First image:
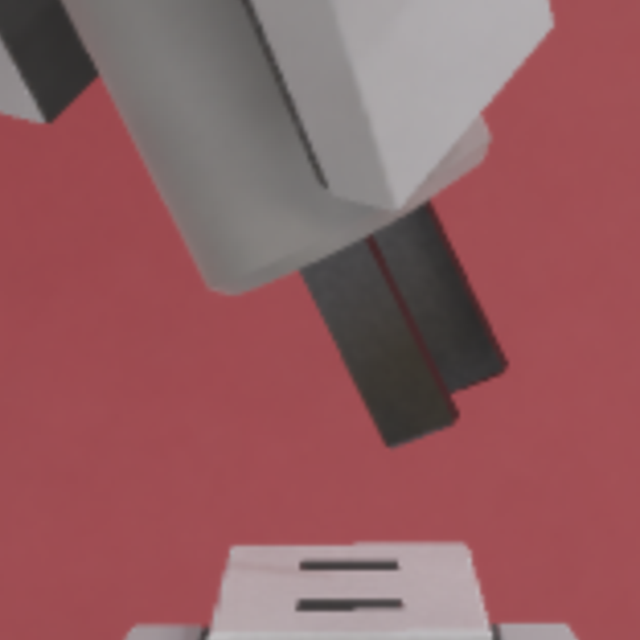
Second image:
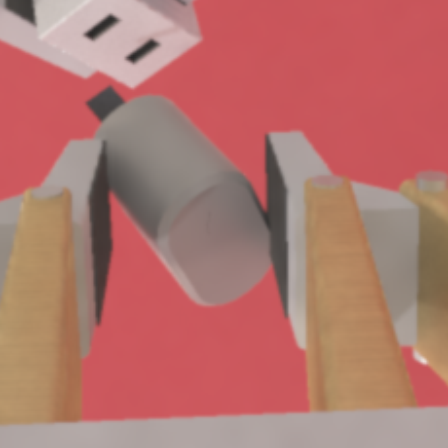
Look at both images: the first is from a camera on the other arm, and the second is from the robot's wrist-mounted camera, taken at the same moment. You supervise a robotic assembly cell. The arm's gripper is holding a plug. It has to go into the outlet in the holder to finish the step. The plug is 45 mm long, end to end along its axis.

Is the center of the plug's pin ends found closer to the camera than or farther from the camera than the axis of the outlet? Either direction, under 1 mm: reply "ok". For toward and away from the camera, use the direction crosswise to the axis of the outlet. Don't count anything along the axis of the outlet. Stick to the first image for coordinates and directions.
farther
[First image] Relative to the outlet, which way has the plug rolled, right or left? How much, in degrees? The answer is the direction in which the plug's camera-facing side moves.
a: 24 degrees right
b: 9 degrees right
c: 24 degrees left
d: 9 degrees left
c
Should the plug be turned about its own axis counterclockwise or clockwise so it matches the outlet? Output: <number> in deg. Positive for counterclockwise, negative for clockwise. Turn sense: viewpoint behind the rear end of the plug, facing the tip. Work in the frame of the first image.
+24
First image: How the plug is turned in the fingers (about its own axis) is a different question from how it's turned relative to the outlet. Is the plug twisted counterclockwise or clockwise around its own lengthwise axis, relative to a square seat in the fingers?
counterclockwise
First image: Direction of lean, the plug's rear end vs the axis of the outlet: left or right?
left
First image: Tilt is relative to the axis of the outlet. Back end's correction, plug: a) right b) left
a
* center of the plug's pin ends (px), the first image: (451, 409)
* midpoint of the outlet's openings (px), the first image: (349, 584)
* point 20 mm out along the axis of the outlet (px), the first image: (347, 338)
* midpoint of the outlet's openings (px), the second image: (122, 39)
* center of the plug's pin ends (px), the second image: (110, 115)
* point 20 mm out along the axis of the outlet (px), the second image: (137, 115)
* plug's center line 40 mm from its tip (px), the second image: (209, 229)
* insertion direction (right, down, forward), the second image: [-0.20, -0.76, 0.62]
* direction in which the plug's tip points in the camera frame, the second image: [-0.50, -0.46, 0.73]
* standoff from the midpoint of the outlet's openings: 14.0 mm
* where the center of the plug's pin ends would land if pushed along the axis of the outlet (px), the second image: (101, 63)
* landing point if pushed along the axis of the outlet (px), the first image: (451, 577)
